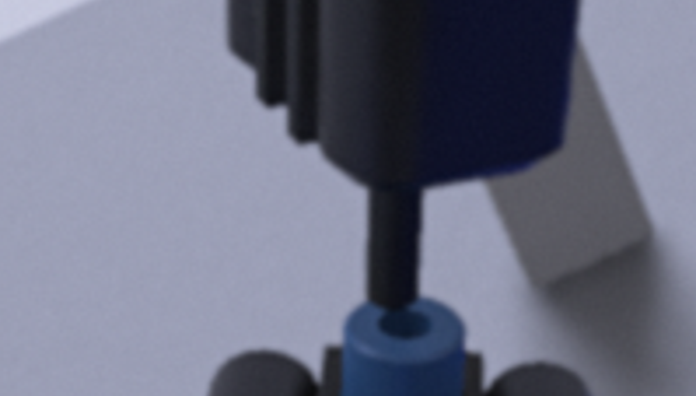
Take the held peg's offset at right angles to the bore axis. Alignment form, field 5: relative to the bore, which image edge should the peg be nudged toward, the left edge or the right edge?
Right edge
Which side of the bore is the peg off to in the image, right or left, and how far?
Left, 1.2 mm
